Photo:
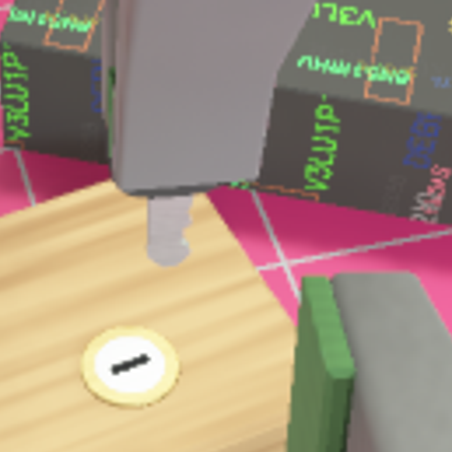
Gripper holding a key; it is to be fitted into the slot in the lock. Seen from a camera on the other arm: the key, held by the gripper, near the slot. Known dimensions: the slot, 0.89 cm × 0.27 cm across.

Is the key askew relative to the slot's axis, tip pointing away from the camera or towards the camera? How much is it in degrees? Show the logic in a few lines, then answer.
If it were straight, the key would be seen about 41° from end-on
It's seen about 43° from end-on
Its rear end leans 43 - 41 = 2° away from the camera, so its tip points towards the camera
So: 2° towards

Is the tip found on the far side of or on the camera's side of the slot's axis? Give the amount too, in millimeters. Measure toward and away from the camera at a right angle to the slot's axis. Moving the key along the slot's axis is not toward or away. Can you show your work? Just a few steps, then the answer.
Tip at (168, 262), slot at (130, 364)
Gap along the axis ≈ 35.6 mm
Pushed straight in, it lands at (160, 378)
Its miss has a component of 12.9 px towards the camera
Scale that way ≈ 3.9 px/mm
Offset = 12.9 / 3.9 = 3.3 mm
So: 3.3 mm to the camera's side

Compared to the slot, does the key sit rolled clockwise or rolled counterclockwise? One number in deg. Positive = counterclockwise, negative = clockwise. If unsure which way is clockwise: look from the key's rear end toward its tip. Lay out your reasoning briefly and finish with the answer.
Across its tip, its midline runs from (162, 263) to (175, 262)
Matched to the slot, that would run from (162, 264) to (174, 260)
So it's rolled about 18° clockwise
So: -18

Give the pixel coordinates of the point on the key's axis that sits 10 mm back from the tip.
(170, 224)

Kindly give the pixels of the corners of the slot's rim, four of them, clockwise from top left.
(107, 366), (146, 352), (152, 362), (113, 376)
